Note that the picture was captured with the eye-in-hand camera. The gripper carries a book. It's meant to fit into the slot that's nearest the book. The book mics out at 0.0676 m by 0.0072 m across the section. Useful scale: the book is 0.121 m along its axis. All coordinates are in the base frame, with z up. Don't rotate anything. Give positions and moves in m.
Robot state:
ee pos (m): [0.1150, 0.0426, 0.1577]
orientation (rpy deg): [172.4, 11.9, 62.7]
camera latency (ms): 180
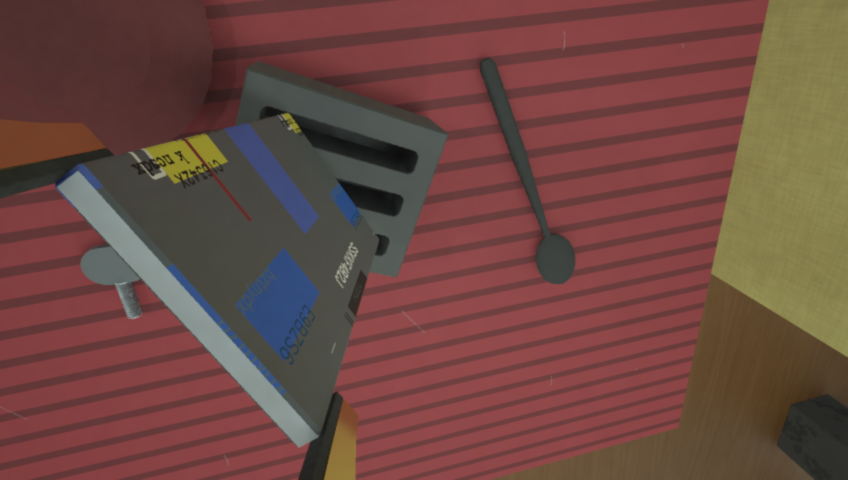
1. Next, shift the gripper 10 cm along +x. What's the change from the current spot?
[0.1000, 0.0000, 0.0000]
